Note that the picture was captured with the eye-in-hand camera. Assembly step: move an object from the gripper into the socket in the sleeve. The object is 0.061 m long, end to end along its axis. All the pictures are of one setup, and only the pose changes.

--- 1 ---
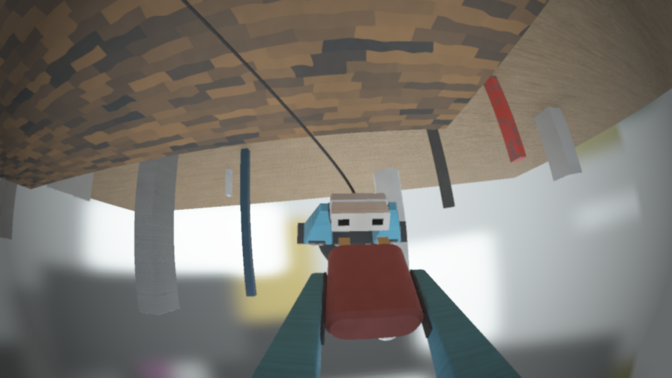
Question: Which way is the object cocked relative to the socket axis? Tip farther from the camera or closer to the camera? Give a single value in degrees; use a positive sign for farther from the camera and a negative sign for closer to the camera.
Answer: 0

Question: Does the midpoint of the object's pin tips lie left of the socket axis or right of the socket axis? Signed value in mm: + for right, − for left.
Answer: 0

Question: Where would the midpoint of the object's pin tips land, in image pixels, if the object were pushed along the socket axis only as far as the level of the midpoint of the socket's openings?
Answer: x=360, y=222

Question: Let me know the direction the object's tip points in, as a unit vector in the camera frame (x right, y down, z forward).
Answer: [-0.01, -0.40, 0.92]

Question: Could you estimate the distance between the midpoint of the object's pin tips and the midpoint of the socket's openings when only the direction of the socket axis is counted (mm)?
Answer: 19 mm

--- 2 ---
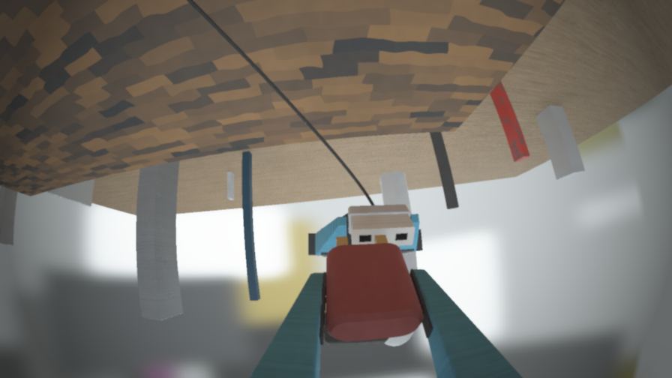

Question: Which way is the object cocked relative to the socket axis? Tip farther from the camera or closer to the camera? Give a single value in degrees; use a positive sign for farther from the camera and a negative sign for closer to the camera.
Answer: -3

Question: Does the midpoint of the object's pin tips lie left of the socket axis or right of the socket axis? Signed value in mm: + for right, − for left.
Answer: -13

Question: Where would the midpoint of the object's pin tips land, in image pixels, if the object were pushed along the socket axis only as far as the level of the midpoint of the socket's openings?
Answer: x=360, y=234

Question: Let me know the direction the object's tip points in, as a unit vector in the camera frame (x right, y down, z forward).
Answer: [-0.04, -0.43, 0.90]

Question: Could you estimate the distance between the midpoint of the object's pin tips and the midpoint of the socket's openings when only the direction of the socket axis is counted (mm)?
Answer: 4 mm

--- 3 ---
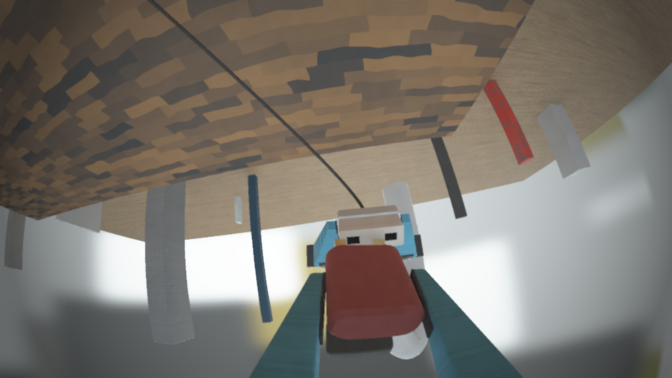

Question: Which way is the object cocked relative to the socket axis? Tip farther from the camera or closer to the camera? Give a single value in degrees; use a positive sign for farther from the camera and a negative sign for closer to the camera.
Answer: -4

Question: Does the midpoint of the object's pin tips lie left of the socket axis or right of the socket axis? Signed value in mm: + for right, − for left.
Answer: -8

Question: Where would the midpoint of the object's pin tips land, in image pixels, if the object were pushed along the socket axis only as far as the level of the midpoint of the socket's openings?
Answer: x=358, y=240

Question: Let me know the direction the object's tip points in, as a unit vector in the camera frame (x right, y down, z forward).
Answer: [-0.06, -0.37, 0.93]

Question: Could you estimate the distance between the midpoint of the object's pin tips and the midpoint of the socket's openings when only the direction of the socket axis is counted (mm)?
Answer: 1 mm

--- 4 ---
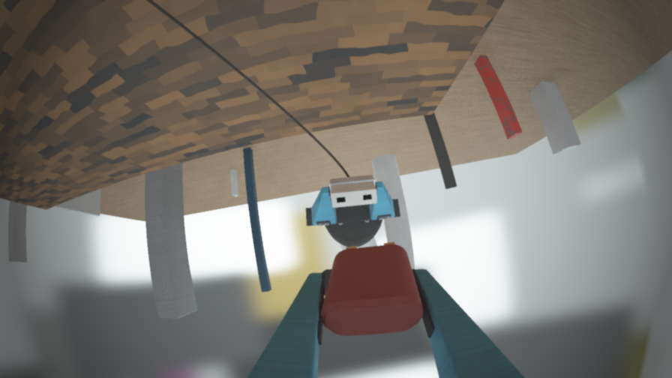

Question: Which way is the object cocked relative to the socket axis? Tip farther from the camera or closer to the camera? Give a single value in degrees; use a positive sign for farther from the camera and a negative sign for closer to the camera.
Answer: 13

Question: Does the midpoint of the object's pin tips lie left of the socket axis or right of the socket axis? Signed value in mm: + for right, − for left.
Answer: 5

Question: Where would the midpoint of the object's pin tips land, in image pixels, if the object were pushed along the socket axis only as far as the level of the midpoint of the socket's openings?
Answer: x=359, y=193

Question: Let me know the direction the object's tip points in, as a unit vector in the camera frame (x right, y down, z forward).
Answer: [0.09, -0.24, 0.97]

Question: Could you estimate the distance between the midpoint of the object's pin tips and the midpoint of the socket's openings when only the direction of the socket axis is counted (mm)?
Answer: 69 mm

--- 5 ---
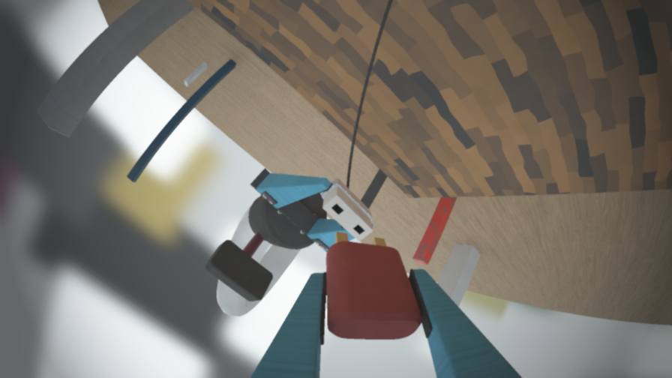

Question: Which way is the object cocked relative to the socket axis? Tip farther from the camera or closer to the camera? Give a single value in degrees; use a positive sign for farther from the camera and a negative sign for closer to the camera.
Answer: -3

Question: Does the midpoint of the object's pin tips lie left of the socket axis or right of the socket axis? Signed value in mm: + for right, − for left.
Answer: 6

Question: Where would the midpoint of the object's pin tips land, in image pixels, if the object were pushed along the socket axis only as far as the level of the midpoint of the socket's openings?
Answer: x=356, y=213

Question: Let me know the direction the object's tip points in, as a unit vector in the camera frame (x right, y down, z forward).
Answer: [-0.06, -0.44, 0.89]

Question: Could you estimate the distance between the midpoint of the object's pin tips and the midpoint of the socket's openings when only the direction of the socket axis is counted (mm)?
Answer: 28 mm

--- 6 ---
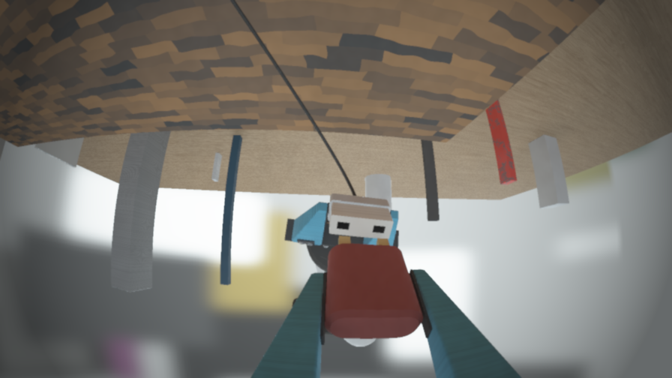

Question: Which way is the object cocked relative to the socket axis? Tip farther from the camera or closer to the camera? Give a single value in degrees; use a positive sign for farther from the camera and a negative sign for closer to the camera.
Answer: 0

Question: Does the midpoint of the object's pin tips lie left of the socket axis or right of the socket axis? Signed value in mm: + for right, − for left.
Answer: 0

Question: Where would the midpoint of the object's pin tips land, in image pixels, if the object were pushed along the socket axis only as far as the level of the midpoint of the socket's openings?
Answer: x=361, y=230

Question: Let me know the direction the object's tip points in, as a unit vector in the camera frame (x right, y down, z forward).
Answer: [-0.01, -0.40, 0.92]

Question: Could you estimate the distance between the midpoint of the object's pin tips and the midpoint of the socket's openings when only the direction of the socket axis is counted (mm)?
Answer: 10 mm

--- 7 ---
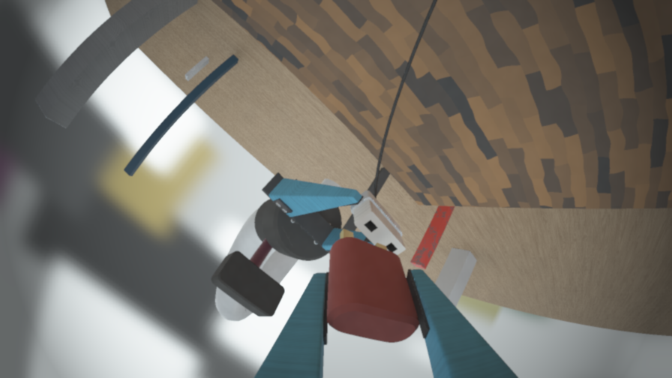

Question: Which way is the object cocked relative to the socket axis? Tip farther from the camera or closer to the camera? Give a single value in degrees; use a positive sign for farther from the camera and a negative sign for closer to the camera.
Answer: 0

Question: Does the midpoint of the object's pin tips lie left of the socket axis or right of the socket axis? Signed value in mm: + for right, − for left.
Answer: -11

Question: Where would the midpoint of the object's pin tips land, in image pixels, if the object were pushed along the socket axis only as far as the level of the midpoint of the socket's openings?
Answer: x=362, y=232

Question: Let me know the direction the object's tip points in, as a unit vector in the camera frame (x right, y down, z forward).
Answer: [-0.01, -0.40, 0.92]

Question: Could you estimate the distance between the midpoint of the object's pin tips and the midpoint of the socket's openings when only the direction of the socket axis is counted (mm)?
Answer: 8 mm

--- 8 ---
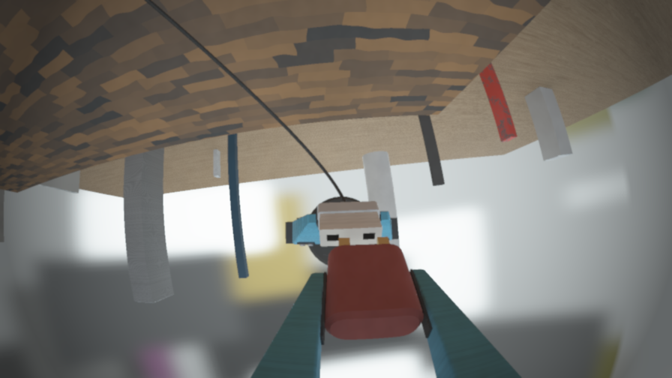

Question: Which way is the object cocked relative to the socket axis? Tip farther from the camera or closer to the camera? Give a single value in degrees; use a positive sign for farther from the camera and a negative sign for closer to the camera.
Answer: 6

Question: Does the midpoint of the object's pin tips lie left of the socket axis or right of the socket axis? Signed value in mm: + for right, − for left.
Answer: 7

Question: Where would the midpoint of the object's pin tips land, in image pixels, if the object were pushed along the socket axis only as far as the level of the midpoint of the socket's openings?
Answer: x=361, y=231

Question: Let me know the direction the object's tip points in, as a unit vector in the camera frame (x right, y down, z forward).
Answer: [-0.01, -0.40, 0.92]

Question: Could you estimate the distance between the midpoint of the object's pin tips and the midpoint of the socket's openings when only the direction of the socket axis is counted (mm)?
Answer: 7 mm
